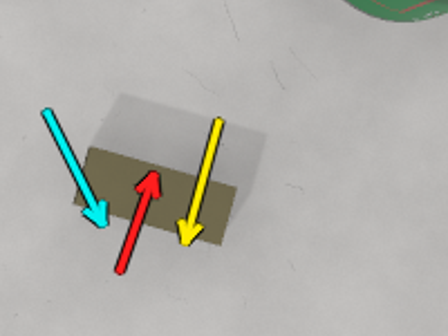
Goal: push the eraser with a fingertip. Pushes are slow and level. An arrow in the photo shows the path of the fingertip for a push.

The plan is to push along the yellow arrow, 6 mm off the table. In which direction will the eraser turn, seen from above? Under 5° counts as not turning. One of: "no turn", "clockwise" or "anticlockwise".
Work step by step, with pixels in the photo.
The push goes from (218, 121) to (185, 241).
In the photo, it goes mostly down.
The center of mass is at (154, 195).
The push's line passes right of the center of mass.
Pushing down, right of the center of mass, turns it clockwise.
Answer: clockwise
